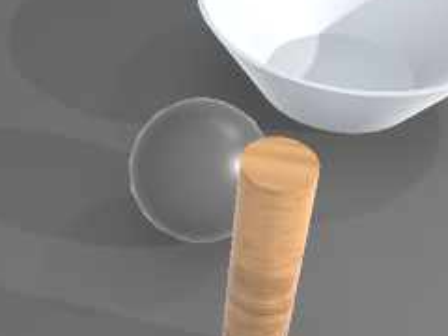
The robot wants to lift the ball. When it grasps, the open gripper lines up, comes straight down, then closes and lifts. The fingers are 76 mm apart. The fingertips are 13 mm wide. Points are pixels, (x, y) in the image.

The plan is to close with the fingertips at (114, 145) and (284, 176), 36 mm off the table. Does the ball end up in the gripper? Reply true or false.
true
